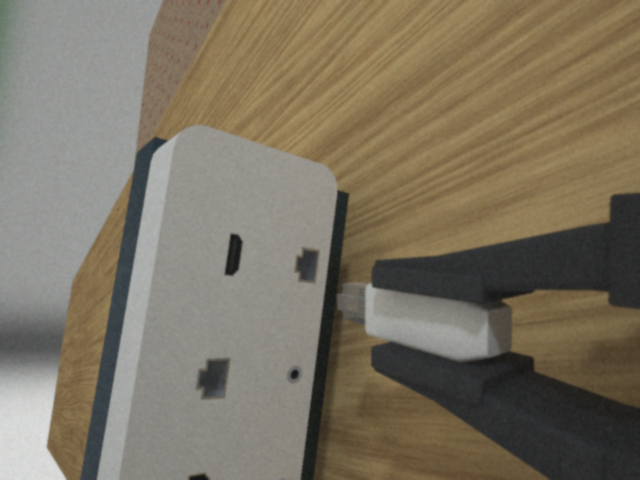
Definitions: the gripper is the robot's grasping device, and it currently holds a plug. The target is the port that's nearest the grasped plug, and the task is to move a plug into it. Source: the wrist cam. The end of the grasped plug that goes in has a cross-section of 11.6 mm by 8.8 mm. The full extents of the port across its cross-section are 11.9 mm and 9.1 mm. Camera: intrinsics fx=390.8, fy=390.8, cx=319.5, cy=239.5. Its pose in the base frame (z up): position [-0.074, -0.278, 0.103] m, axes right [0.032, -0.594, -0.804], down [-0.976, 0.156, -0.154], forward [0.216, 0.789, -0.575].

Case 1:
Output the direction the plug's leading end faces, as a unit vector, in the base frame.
[0.16, 0.99, 0.01]
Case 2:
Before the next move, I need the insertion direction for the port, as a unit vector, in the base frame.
[0.16, 0.99, 0.00]
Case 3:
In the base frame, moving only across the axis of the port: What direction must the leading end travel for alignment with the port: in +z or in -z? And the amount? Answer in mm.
-z, 0.9 mm
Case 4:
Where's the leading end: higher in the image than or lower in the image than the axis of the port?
Lower
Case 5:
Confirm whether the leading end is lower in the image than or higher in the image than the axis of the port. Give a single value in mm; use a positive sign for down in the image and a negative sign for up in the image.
9.9
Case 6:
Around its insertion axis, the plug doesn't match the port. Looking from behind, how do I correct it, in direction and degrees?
Clockwise by 9°
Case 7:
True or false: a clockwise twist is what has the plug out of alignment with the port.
False
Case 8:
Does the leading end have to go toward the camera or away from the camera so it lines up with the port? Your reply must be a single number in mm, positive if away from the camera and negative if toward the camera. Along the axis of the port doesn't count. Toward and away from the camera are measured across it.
0.6
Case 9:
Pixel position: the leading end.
(350, 300)
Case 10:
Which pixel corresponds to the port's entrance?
(309, 265)
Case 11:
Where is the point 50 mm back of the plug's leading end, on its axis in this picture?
(493, 329)
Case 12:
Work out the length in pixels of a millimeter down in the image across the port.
2.6
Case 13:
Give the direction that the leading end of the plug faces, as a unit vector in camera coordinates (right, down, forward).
[-0.59, -0.01, 0.81]
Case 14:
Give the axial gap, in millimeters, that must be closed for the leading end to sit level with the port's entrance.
27.9 mm
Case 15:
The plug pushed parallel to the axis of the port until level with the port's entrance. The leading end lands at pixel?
(303, 290)
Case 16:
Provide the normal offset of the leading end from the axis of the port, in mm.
10.0 mm
